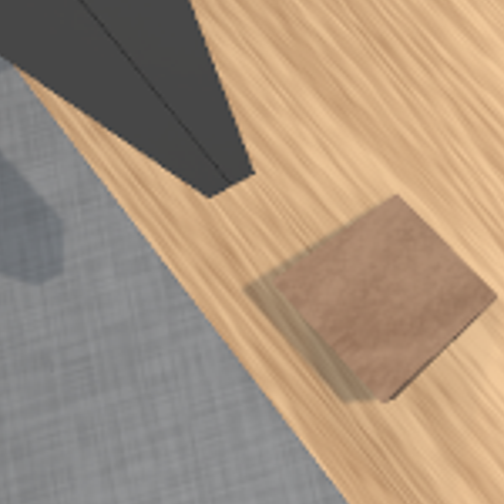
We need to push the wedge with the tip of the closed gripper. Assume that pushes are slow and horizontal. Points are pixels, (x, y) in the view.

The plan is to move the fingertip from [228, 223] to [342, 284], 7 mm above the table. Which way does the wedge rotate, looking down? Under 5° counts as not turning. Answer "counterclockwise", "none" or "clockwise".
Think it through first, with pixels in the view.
In the view, it goes mostly right.
The center of mass is at [378, 305].
The push's line passes through the center of mass.
Pushing right, through the center of mass, slides it with almost no turn.
Answer: none
